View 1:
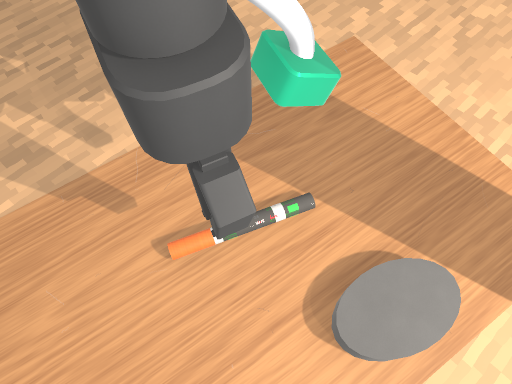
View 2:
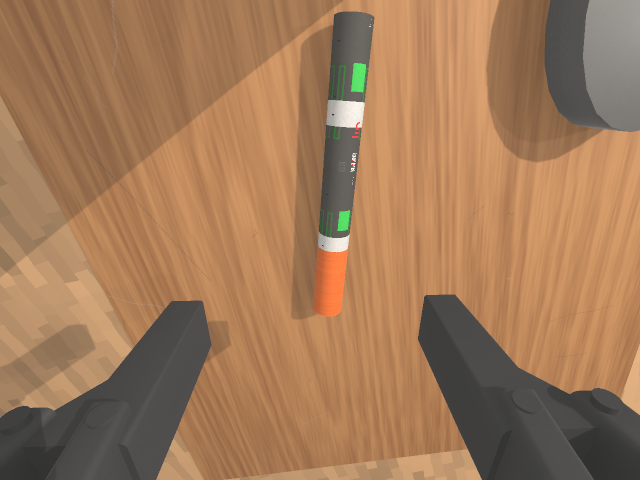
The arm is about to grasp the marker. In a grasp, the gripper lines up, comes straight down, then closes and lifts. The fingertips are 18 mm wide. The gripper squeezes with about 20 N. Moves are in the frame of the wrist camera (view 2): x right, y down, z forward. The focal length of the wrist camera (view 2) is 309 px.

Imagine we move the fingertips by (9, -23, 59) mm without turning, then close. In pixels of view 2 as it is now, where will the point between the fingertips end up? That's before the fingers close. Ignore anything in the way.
(335, 244)

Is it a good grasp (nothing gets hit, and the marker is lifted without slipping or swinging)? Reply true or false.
false
